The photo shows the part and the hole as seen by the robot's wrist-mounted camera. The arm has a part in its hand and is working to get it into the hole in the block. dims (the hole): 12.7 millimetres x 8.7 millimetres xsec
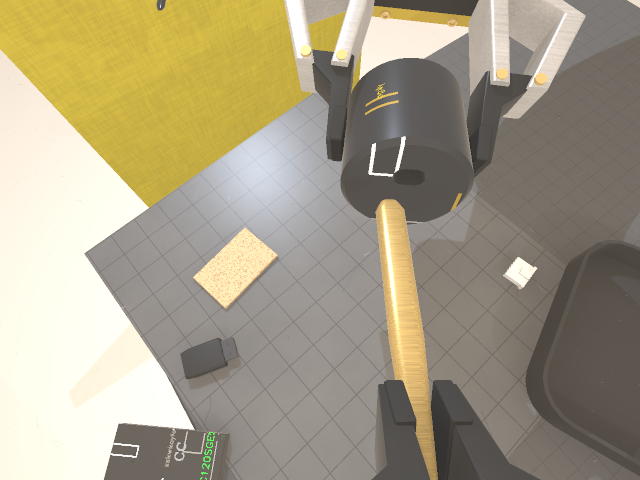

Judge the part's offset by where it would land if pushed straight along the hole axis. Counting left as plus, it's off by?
7.5 mm
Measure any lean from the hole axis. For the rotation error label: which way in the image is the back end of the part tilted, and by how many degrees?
Right, 6°
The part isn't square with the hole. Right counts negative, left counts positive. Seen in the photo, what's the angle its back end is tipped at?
-6°
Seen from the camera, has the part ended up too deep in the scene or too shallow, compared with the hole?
Too shallow
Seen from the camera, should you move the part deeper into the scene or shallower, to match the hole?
Deeper
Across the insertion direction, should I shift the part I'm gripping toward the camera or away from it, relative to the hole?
I should shift it away from the camera.
